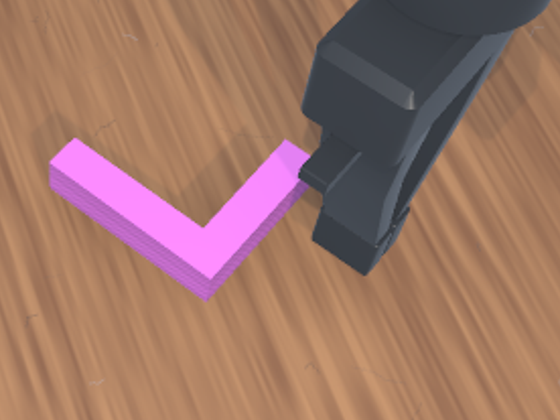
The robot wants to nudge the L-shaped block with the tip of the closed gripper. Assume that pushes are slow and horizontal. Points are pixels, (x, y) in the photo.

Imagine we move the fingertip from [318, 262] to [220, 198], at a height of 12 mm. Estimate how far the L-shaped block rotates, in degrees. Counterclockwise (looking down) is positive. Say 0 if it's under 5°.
6
